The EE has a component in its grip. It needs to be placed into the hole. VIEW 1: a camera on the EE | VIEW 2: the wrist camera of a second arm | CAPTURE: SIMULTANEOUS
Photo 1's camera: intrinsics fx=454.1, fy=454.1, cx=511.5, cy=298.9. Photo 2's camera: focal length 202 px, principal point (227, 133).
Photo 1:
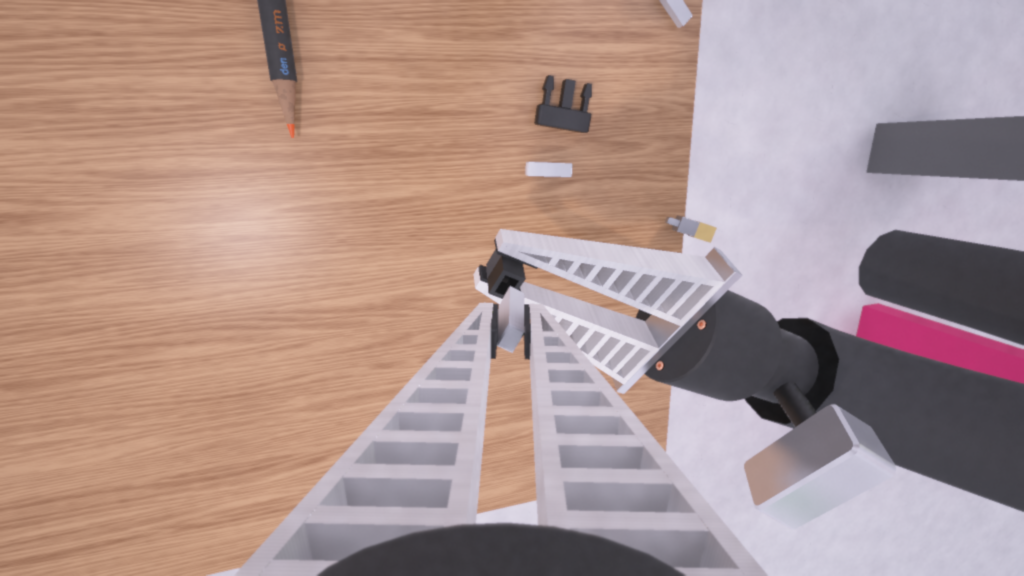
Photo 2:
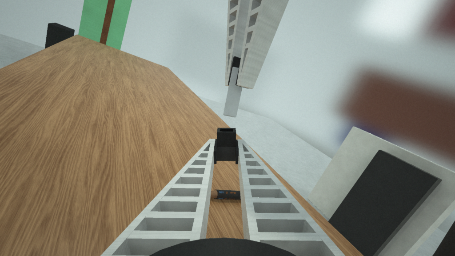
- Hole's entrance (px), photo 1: (506, 286)
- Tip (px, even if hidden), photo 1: (511, 298)
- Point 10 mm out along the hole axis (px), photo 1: (508, 300)
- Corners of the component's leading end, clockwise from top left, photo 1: (510, 287), (522, 293), (512, 309), (501, 304)
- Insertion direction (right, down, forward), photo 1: [-0.08, -0.62, 0.78]
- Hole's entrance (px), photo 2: (226, 130)
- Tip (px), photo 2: (229, 116)
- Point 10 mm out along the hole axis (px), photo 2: (226, 117)
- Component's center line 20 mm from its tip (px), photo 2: (234, 90)
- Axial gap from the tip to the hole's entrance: 11.1 mm
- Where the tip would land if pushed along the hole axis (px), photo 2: (229, 130)
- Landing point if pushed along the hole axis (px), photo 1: (509, 283)
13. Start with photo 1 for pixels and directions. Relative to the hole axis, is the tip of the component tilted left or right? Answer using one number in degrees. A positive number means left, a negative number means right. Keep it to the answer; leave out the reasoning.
-4
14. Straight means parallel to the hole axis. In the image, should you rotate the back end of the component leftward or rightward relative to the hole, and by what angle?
Rightward, 4°
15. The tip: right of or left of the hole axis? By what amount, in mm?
Right, 1.3 mm
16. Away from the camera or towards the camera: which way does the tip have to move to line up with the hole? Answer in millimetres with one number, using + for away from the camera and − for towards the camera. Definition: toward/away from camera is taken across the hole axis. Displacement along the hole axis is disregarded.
1.6
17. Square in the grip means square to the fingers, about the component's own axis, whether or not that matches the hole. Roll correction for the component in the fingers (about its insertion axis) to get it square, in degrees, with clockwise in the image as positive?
-27°
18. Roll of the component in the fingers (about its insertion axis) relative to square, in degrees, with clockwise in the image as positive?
27°
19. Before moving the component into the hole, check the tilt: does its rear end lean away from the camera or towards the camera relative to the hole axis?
Towards
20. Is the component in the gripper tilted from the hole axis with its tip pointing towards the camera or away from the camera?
Away
